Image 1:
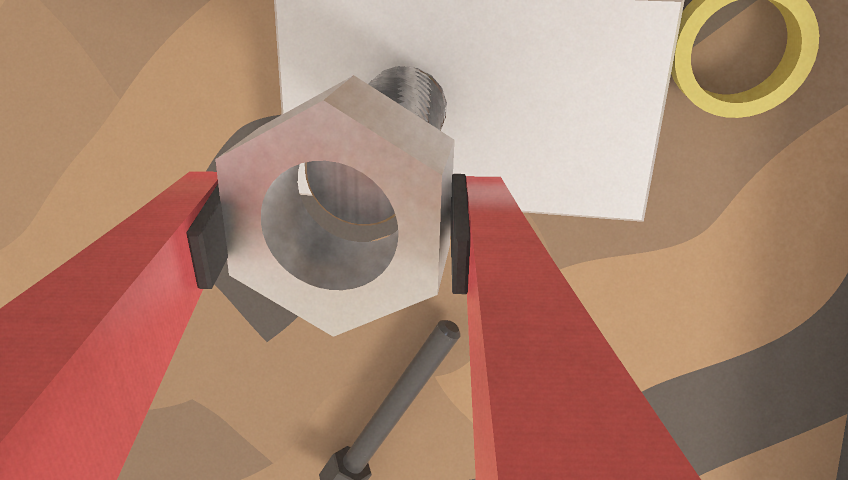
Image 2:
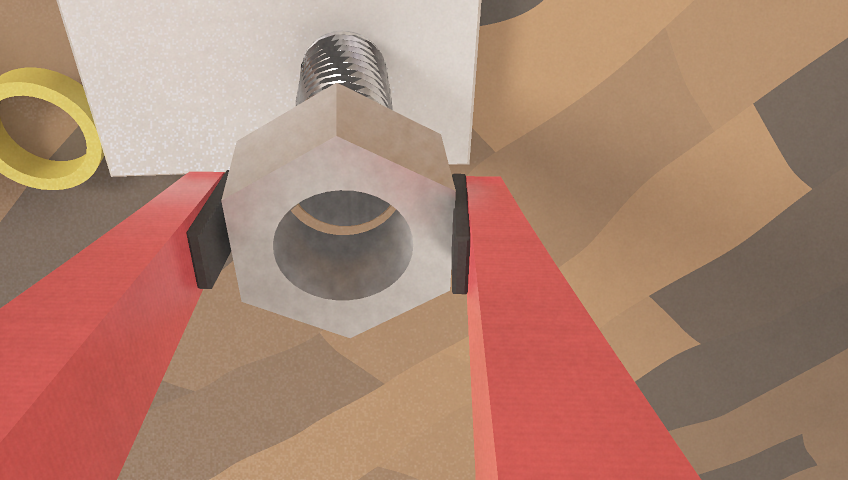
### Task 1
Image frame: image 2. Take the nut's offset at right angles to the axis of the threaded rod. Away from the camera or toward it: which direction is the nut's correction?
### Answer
Away from the camera.
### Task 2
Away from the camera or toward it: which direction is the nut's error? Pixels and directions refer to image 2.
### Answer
Toward the camera.
